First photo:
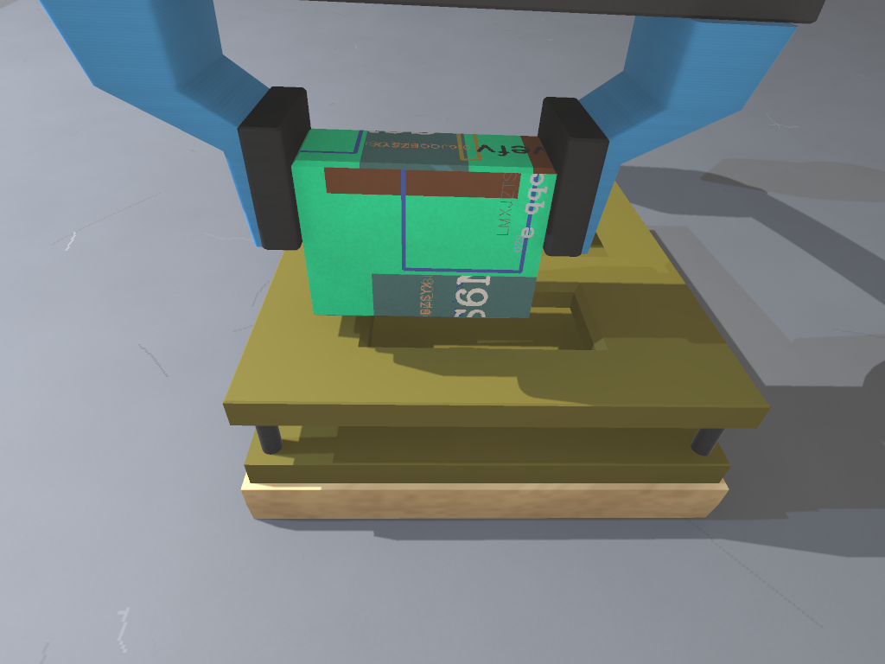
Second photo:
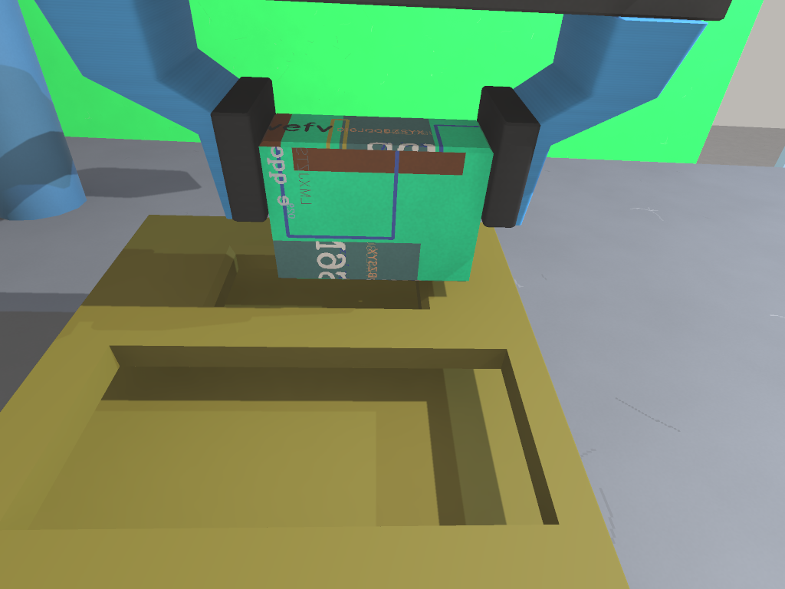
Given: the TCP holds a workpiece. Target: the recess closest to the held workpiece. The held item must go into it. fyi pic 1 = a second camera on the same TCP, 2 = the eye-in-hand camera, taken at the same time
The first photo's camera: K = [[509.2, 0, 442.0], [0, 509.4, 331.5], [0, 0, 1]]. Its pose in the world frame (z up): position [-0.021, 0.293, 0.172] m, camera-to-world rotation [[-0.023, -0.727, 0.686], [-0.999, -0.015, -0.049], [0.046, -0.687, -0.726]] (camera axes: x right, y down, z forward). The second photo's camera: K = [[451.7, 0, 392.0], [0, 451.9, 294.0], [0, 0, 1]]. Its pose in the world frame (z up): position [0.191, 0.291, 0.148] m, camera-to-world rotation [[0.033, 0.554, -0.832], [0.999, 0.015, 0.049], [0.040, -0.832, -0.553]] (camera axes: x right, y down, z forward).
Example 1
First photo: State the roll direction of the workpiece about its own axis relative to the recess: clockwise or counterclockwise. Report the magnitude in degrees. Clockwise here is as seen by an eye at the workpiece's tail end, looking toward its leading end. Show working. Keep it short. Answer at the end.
Across its leading end, its midline runs from (323, 293) to (519, 296)
Matched to the recess, that would run from (323, 293) to (519, 296)
So it's rolled about 0°
So: 0°
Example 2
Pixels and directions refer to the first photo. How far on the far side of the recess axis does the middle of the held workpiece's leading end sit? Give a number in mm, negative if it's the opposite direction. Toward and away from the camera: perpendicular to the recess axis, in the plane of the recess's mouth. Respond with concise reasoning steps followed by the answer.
The first photo: leading end at (422, 295), recess at (479, 311)
The second photo: leading end at (374, 260), recess at (322, 275)
Let g be the gap along the axis, d the offset away from the first photo's camera, and s the offset to the right in the first photo
s ≈ -15.2 mm
In the first photo it looks 2.7 mm out along the axis: 0.79 g + 0.61 d + 0.04 s = 2.7
In the second photo it looks 3.2 mm out along the axis: 0.79 g - 0.6 d + 0.13 s = 3.2
Solving: g = 5.4 mm, d = -1.5 mm
So: -1.5
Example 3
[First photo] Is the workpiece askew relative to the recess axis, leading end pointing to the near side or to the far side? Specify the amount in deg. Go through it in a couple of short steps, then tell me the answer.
If it were straight, the workpiece would be seen about 54° from end-on
It's seen about 54° from end-on
Its tail end leans 54 - 54 = 0°
So: 0°
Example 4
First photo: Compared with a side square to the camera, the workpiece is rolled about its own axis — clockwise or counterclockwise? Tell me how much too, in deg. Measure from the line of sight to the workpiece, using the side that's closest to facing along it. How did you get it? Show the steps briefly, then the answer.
Across its leading end, its midline runs from (323, 293) to (519, 296)
Square to the camera, that would run from (324, 292) to (519, 297)
So it's rolled about 1° counterclockwise
So: 1° counterclockwise
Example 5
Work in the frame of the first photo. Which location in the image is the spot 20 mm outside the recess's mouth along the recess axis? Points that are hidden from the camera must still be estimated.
(487, 246)
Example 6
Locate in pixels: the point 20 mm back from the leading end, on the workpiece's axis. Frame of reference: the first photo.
(424, 225)
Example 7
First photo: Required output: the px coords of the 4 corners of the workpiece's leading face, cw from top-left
(328, 273), (514, 277), (524, 318), (318, 315)
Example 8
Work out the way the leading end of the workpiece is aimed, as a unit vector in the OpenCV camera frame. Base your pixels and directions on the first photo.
[-0.04, 0.76, 0.64]
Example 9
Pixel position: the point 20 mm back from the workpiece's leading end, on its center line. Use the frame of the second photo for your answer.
(376, 198)
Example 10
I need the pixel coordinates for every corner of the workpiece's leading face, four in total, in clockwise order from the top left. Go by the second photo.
(292, 241), (456, 245), (464, 281), (282, 278)
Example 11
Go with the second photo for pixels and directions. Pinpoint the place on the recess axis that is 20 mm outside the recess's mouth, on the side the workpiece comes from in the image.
(318, 215)
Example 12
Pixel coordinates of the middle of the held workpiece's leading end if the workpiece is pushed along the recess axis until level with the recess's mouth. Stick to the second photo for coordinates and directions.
(374, 275)
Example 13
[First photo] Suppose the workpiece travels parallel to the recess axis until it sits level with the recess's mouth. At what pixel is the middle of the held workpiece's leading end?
(422, 311)
